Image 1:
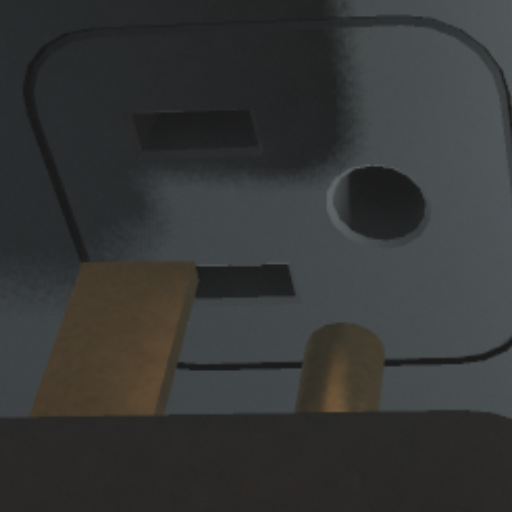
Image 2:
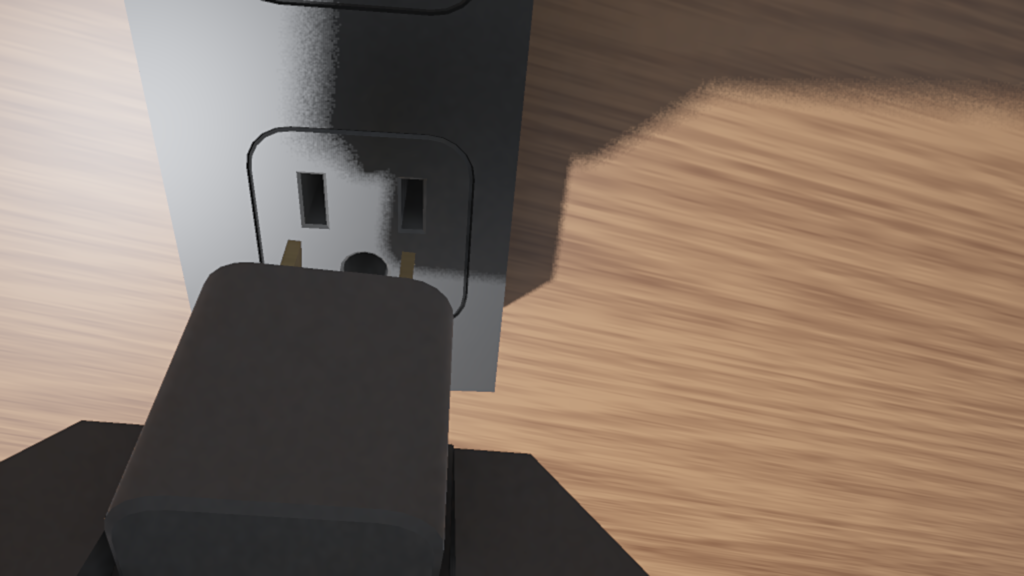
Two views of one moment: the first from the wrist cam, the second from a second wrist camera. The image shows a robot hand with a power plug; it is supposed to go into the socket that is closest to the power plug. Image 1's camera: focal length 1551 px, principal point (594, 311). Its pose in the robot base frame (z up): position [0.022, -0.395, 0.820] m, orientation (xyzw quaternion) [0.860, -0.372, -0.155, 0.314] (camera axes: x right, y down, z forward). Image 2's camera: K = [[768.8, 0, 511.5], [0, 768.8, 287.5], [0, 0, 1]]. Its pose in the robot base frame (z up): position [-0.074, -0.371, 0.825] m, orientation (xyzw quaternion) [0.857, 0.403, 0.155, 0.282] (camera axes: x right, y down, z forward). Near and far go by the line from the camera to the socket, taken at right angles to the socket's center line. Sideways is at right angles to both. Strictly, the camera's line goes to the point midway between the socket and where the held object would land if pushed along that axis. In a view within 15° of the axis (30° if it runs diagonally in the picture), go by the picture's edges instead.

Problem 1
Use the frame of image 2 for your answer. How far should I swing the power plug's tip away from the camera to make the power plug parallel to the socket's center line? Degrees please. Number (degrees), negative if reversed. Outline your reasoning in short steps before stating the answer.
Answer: If it were straight, the power plug would be seen about 39° from end-on
It's seen about 43° from end-on
Its rear end leans 43 - 39 = 4° farther from the camera, so its tip points closer to the camera
Final answer: 4
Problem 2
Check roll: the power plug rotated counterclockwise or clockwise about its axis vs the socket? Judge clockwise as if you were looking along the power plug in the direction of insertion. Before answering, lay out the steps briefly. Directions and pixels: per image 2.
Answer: Across its tip, its midline runs from (290, 292) to (410, 304)
Matched to the socket, that would run from (290, 295) to (410, 301)
So it's rolled about 4° clockwise
Final answer: Clockwise
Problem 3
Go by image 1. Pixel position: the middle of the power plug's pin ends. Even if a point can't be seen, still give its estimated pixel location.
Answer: (247, 348)
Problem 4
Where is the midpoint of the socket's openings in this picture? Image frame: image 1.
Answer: (291, 210)
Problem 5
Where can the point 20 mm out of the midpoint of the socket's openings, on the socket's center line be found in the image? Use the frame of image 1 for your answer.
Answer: (227, 423)
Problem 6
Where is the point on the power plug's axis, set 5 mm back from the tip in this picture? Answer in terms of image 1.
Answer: (235, 406)
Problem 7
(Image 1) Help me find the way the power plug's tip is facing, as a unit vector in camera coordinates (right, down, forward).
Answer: [-0.03, -0.65, 0.76]
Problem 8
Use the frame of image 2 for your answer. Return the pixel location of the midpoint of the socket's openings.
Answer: (364, 236)
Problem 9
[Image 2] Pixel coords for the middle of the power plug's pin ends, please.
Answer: (351, 298)
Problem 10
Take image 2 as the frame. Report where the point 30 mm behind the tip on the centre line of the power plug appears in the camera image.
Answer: (308, 518)
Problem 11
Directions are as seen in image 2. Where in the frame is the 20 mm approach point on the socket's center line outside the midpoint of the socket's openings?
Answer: (344, 333)
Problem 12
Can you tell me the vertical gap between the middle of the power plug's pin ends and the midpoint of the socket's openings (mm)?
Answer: 13.6 mm
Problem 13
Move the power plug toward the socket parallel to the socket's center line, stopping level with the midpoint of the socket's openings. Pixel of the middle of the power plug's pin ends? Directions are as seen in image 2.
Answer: (364, 235)
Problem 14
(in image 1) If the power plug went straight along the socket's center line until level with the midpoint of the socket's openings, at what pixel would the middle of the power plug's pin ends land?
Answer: (289, 210)
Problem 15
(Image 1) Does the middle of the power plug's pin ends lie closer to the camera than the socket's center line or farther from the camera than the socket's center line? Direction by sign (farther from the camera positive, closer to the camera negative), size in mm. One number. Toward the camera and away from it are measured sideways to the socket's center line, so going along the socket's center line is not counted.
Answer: 0.1
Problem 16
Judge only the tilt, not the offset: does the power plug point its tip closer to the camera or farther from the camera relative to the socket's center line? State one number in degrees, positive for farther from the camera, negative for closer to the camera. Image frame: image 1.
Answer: 1
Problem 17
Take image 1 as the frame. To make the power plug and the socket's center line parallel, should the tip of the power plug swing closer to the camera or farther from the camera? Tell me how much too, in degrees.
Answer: Closer, 1°
